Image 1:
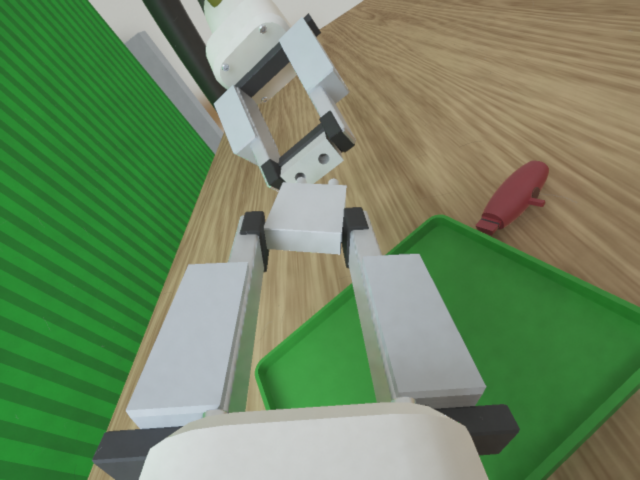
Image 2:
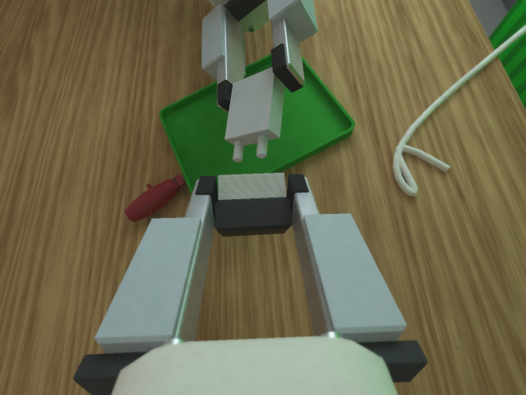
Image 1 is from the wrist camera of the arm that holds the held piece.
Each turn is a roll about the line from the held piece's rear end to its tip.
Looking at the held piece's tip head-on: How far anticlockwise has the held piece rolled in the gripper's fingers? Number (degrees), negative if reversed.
-0.2
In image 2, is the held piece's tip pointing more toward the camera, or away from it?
toward
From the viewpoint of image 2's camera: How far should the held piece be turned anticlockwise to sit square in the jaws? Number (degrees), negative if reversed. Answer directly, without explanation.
0.2
